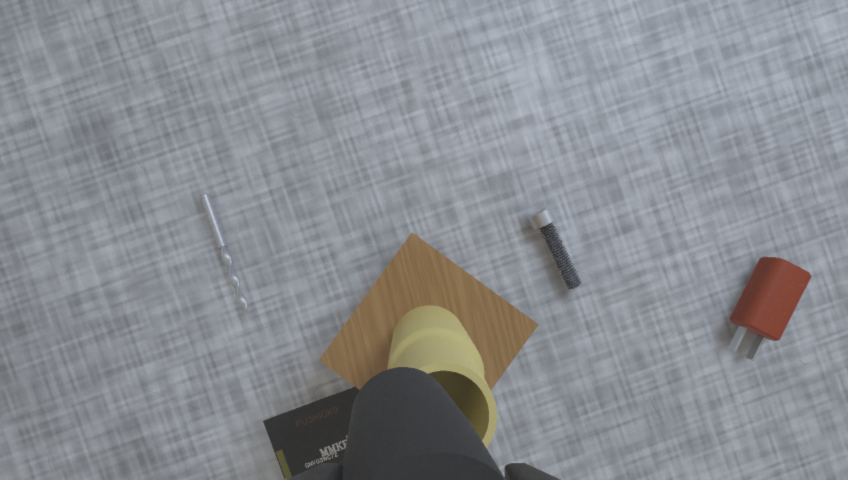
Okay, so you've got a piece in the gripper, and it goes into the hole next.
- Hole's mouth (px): [443, 416]
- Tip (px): [400, 413]
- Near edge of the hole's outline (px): [439, 370]
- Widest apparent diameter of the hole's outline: 92 px
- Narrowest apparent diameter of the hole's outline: 90 px
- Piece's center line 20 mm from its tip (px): [415, 473]
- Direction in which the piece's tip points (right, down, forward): [-0.16, -0.13, 0.98]
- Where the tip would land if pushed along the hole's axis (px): [402, 375]
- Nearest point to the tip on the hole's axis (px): [453, 466]
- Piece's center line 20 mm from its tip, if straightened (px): [398, 456]
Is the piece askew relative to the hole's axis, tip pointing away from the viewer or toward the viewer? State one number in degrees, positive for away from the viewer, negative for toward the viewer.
-8
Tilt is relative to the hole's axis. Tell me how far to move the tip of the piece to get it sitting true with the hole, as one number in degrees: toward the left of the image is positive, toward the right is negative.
-7°
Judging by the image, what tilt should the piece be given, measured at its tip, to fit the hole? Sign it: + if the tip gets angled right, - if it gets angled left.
7°
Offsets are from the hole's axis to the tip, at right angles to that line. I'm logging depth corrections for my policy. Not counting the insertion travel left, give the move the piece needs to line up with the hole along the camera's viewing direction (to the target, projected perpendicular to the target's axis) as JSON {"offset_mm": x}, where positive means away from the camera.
{"offset_mm": 10.8}
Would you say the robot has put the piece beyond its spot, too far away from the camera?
No
